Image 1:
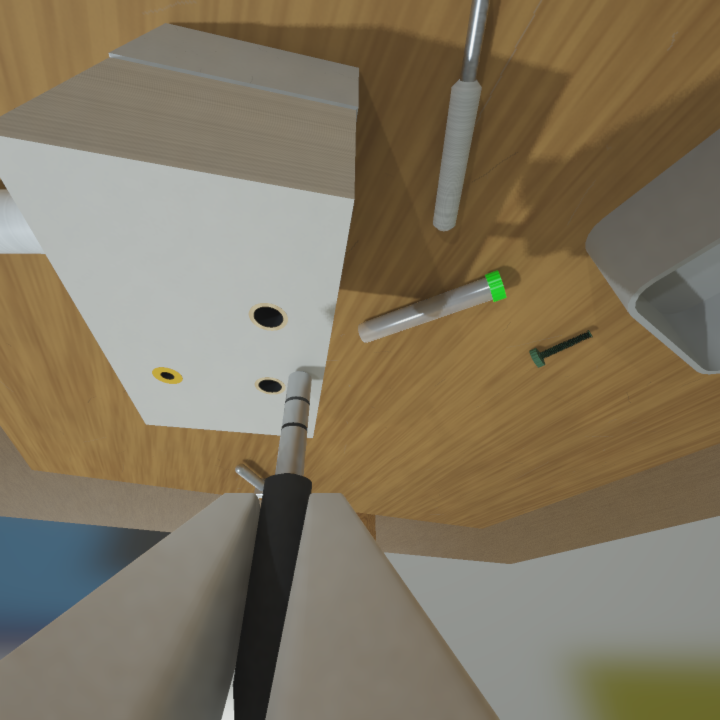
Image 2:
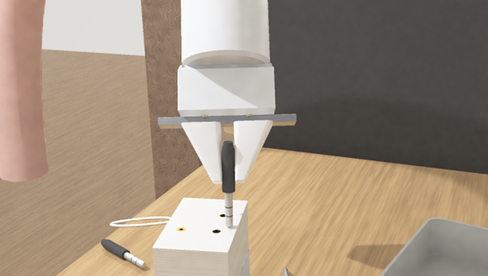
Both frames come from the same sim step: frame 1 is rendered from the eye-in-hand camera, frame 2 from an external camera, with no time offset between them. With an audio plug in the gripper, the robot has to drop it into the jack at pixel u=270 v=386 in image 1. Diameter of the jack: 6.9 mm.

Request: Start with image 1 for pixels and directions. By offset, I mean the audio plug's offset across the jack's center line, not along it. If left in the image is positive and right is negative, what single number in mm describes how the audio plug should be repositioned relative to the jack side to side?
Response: +8 mm
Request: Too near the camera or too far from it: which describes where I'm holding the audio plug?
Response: Too near the camera.
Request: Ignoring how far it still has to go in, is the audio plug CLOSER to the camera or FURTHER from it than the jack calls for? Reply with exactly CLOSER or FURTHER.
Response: CLOSER
